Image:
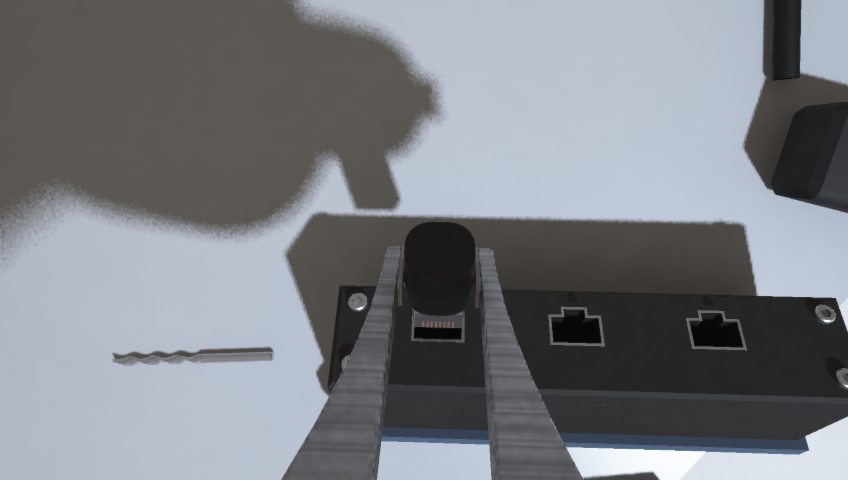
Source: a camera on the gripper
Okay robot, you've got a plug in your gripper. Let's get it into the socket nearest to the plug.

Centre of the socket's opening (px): (438,326)
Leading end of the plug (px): (438,314)
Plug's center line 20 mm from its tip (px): (439,279)
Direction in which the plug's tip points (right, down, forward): [0.01, 0.49, 0.87]
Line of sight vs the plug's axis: 22.0°
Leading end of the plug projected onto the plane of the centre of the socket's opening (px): (438,326)
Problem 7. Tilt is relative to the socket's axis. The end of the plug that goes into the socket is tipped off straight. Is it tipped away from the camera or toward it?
away
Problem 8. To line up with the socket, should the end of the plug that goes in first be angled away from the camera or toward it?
toward
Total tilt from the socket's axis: 2.3°
